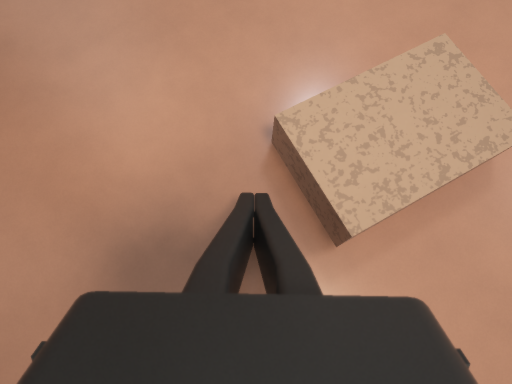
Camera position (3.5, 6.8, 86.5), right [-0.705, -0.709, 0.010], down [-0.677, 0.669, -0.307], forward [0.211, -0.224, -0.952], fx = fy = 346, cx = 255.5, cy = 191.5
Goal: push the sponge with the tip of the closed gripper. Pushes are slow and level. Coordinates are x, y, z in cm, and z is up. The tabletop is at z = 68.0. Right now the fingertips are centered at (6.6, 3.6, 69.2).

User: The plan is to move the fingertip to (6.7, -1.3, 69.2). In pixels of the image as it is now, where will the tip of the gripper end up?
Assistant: (316, 152)

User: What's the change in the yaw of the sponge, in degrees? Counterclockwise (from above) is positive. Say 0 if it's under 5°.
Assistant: -11

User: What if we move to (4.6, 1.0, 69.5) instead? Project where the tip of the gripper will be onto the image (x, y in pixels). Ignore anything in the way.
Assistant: (318, 204)

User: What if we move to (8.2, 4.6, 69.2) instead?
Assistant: (217, 204)
